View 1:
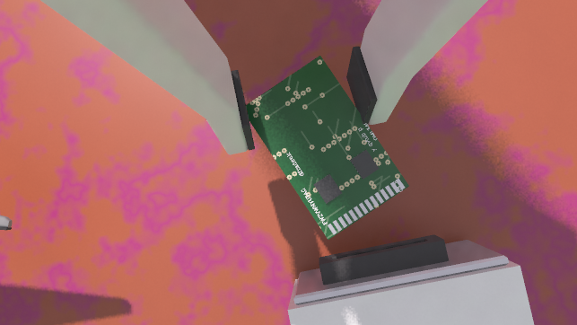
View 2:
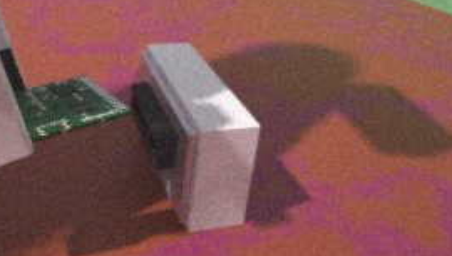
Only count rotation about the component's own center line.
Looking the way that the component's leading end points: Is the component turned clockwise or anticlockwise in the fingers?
Clockwise
